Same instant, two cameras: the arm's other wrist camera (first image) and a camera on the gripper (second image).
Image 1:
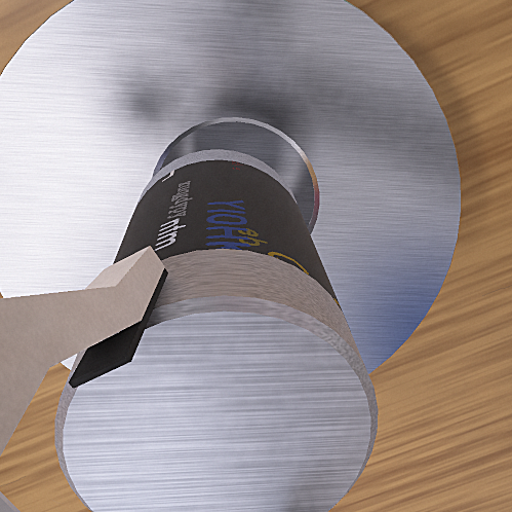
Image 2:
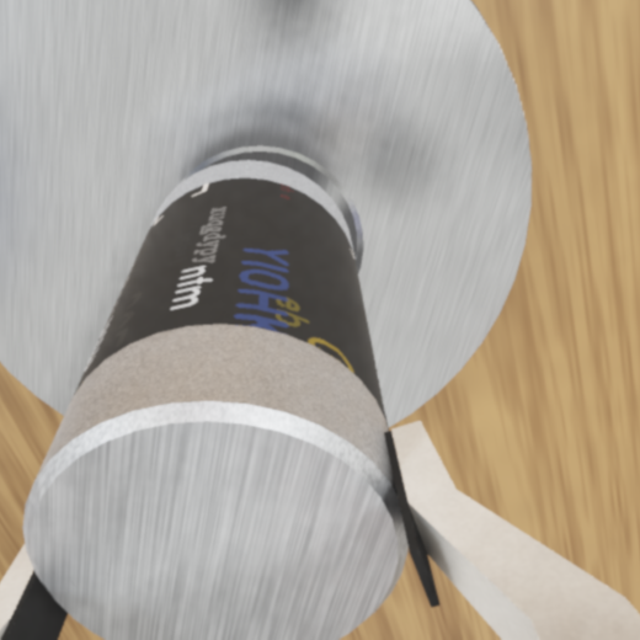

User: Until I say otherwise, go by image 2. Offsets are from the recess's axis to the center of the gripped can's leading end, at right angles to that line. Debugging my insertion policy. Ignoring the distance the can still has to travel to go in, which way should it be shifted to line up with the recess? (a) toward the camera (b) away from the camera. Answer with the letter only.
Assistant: b
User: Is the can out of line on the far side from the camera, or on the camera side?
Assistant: On the camera side, 5.4 mm.
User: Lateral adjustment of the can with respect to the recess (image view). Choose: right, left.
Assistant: Right
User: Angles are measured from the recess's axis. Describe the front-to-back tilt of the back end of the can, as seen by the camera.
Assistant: Leaning away from the camera
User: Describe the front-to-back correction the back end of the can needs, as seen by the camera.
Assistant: Leaning toward the camera
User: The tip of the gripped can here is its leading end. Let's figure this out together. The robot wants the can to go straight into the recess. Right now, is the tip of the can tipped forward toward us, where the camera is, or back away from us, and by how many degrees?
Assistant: Forward toward us, 5 degrees.
